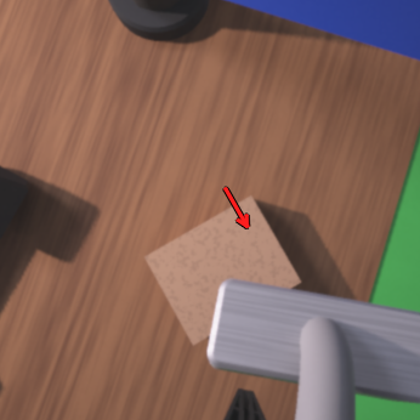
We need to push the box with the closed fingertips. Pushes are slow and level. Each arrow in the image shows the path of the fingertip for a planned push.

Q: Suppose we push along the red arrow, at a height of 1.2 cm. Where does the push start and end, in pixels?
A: From (225, 188) to (247, 226)

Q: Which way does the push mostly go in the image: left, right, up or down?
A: down

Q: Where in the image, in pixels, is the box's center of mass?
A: (223, 267)

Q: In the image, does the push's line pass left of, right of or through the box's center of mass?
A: Right of it

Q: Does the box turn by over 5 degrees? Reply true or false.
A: true
